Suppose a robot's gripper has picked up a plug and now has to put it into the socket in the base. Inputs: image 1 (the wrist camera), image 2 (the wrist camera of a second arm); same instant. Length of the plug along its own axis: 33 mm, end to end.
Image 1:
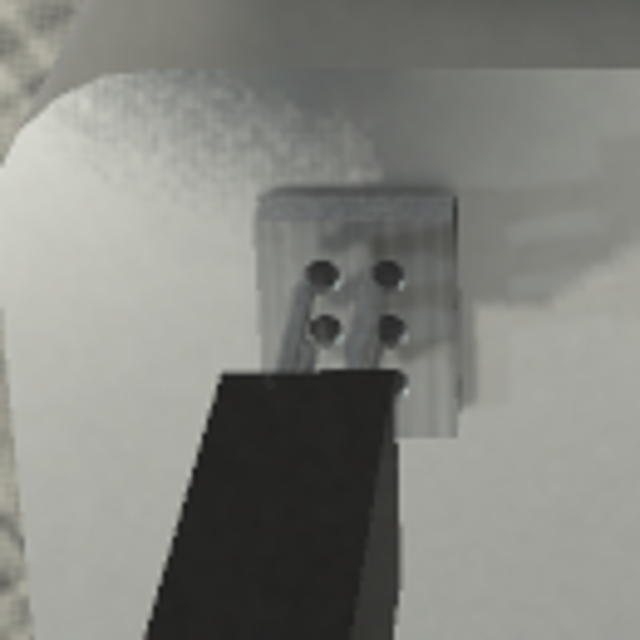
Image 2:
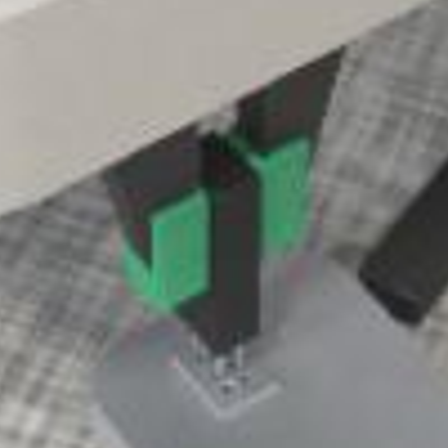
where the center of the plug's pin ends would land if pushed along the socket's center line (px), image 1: [347, 311]

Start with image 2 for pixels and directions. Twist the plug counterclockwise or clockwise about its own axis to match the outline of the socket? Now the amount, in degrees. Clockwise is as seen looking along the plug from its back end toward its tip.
0.0°
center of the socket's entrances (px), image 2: [224, 368]

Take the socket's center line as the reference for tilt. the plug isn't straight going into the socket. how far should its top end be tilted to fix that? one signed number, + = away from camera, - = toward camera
-2.2°
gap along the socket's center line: 2 mm

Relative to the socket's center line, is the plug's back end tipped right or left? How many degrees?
left, 1.1°

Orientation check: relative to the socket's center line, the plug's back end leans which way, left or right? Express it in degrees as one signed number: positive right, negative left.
-1.1
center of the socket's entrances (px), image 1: [357, 331]
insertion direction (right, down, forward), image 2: [0.00, 0.65, 0.76]

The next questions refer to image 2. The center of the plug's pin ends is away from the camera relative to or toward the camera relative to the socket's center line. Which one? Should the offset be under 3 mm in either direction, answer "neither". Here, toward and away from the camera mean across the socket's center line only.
neither
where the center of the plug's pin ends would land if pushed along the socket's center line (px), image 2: [216, 364]
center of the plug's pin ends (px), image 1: [338, 350]
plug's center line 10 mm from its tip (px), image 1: [290, 581]
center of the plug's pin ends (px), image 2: [217, 354]
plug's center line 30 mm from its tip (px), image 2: [215, 180]
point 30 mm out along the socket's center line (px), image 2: [227, 204]

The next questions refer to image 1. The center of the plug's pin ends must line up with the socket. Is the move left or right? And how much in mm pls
right, 1 mm

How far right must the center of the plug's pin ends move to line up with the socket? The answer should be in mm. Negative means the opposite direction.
1
